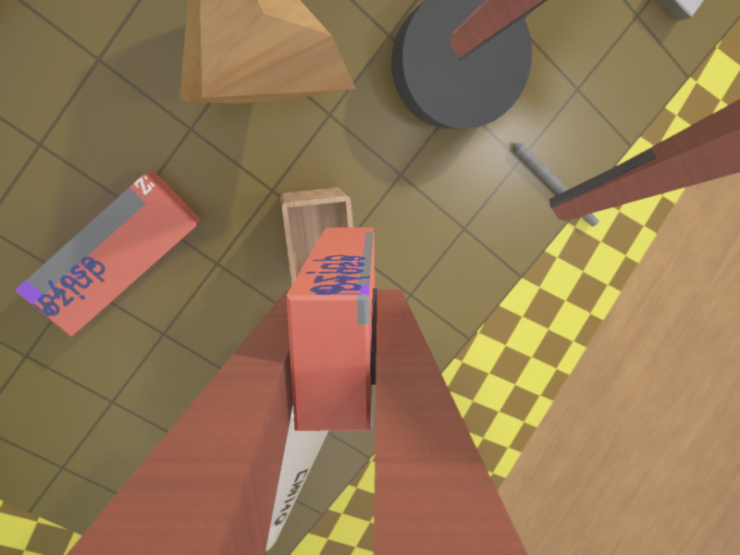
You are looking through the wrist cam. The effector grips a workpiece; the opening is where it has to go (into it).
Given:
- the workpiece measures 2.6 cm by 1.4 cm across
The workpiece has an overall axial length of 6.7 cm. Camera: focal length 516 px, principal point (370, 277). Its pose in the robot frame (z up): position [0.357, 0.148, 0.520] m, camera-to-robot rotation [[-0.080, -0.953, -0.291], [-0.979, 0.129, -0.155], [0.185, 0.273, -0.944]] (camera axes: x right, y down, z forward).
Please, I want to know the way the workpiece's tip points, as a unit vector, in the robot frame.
[-0.03, -0.20, -0.98]
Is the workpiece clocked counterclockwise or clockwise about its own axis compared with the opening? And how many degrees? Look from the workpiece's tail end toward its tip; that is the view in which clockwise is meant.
clockwise, 4.0°
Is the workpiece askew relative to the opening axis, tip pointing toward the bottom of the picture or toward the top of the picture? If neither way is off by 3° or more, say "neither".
neither
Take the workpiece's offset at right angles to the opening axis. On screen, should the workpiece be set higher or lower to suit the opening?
lower
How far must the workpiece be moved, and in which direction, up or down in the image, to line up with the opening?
2.9 mm down
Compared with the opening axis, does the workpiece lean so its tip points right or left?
right
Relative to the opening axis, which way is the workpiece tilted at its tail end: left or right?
left
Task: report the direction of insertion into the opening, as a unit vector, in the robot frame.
[0.00, 0.00, -1.00]
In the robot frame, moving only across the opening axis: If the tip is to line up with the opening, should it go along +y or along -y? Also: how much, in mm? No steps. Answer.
+y, 4.9 mm
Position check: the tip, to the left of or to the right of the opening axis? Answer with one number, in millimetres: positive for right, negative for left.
4.7
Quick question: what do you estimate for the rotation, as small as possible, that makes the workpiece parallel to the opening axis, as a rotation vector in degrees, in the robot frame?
[12, -2, 0]
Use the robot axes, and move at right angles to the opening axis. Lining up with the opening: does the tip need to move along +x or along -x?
-x
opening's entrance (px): (321, 248)
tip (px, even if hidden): (351, 270)
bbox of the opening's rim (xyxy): [287, 201, 353, 294]
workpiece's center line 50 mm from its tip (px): (337, 331)
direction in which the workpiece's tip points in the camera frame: [0.02, -0.27, 0.96]
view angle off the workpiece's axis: 15.0°
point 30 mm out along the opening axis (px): (330, 269)
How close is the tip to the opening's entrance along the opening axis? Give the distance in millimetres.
Can't tell exactly when looking along the axis: about 27 to 47 mm. A look from the side would help.
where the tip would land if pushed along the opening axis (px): (333, 240)
